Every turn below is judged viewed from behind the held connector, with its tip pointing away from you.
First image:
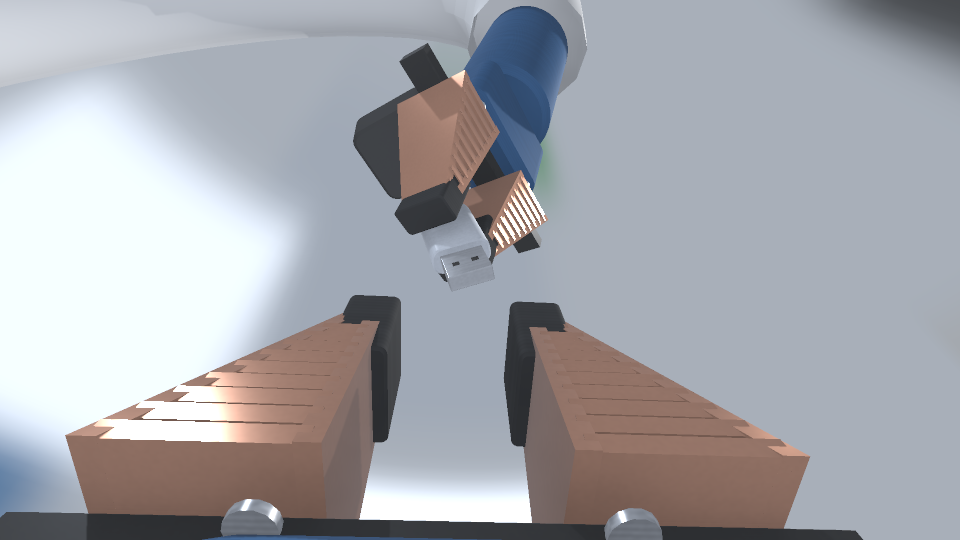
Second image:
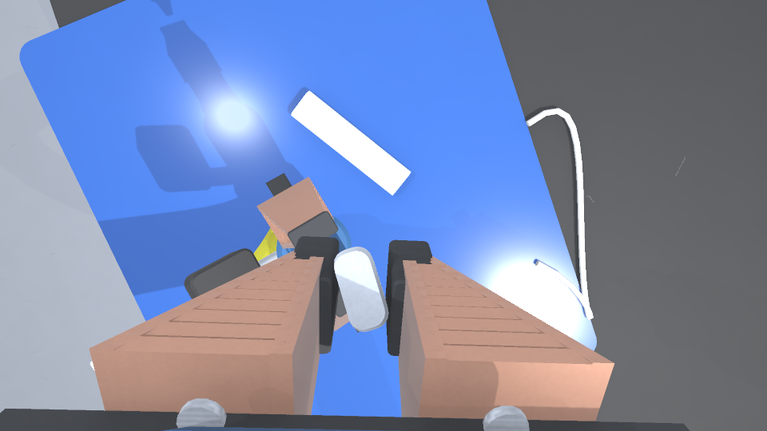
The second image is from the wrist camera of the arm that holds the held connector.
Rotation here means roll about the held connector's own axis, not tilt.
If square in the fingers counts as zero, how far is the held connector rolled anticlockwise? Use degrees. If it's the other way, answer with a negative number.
19
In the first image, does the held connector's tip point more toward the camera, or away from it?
toward
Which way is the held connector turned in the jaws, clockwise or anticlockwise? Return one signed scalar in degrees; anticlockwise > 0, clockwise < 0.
19
